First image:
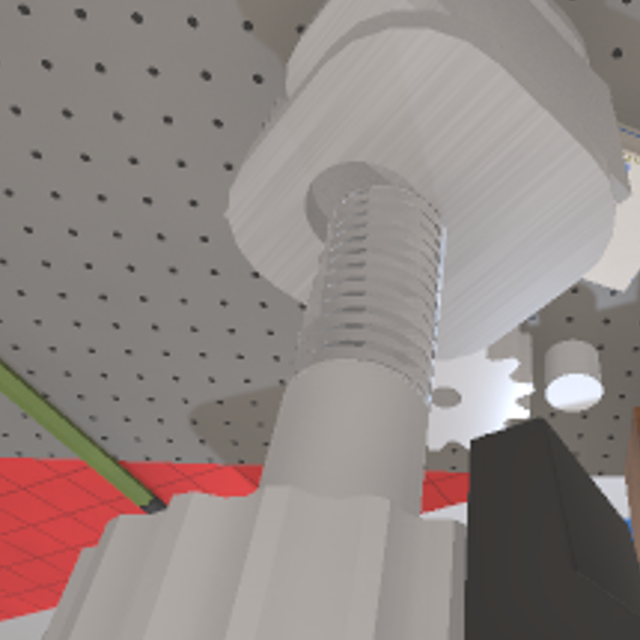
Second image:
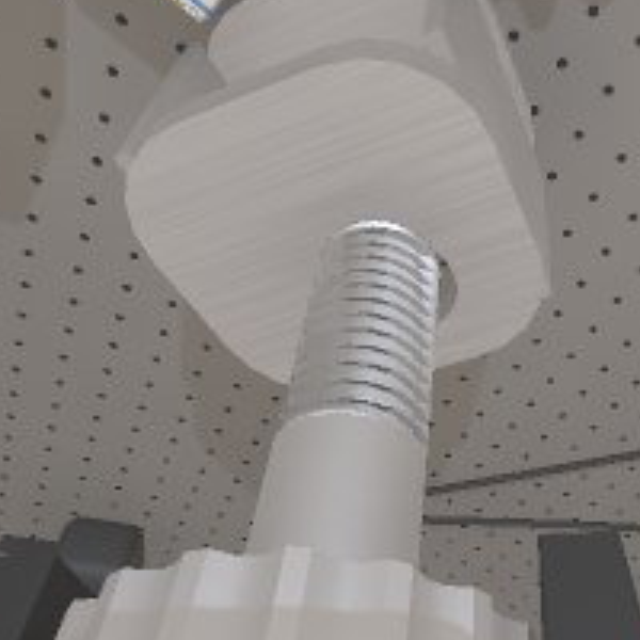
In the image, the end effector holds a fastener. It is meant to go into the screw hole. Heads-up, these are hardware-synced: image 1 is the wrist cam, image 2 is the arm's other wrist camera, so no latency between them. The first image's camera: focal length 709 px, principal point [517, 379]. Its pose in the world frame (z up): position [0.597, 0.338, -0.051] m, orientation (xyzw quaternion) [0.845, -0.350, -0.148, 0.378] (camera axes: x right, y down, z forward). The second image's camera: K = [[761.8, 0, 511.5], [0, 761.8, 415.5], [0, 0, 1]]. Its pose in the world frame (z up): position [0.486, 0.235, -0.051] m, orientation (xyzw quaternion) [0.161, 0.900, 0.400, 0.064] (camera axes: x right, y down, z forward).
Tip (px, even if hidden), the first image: [389, 230]
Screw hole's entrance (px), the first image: [365, 215]
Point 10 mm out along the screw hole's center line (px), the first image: [357, 251]
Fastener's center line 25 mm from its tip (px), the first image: [371, 330]
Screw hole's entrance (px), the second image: [396, 288]
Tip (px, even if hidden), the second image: [381, 268]
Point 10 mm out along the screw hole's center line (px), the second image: [391, 327]
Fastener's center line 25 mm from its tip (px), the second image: [364, 375]
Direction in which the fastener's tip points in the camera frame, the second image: [-0.01, -0.74, 0.67]
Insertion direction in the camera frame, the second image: [-0.01, -0.74, 0.67]
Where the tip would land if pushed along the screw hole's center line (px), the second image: [381, 267]
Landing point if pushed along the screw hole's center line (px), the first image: [389, 229]
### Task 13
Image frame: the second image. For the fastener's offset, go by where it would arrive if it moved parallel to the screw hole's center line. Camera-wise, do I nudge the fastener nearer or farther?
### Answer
farther
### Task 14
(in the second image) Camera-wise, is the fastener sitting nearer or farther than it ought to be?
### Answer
nearer
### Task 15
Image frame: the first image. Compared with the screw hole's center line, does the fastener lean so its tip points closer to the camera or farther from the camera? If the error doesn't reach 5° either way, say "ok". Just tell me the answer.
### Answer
ok
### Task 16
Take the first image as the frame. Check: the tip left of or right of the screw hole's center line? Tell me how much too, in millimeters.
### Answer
4.3 mm right
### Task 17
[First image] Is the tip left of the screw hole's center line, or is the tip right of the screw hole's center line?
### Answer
Right
